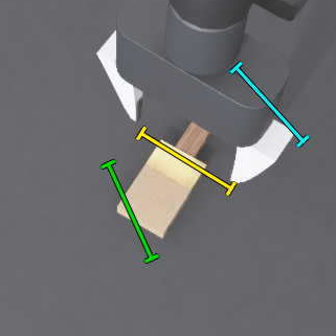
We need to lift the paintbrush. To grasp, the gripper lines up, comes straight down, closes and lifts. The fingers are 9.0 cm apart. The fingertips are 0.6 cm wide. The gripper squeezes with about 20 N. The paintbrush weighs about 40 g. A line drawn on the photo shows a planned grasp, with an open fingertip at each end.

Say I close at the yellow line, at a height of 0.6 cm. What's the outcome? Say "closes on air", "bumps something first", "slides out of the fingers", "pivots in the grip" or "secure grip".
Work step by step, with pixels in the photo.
Open fingertips: (141, 133) and (231, 188)
Way in: clear.
The fingers overlap it by 0.7 cm from their tips.
Width at the pads: 4.3 cm
Once gripped, the pads press on it head-on.
Weight: about 40 g
Center of mass: (181, 158), 0.0 cm horizontally from the middle of where it's gripped
The pads can hold that.
Answer: secure grip
